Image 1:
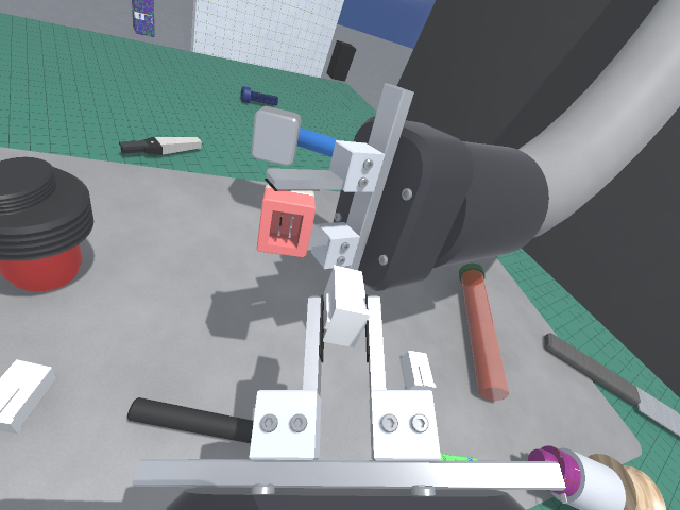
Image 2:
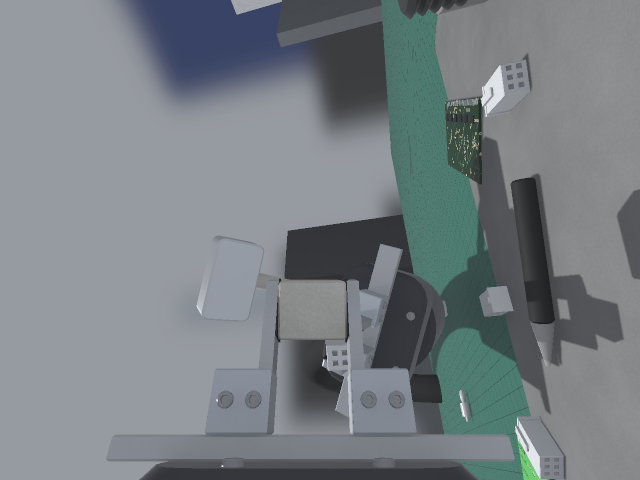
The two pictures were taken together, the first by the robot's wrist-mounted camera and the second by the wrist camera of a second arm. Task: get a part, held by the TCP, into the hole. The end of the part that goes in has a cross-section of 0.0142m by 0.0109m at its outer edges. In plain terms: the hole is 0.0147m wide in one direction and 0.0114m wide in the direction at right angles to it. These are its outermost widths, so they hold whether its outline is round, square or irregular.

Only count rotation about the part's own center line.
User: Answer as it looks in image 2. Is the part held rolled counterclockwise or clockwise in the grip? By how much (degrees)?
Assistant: 19° counterclockwise
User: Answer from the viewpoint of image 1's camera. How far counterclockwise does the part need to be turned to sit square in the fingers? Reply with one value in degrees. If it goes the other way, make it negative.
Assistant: 19
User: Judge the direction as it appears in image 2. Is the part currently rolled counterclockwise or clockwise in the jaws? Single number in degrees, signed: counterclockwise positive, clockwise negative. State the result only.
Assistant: 19
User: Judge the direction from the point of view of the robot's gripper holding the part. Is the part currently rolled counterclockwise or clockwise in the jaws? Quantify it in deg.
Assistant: 19° clockwise
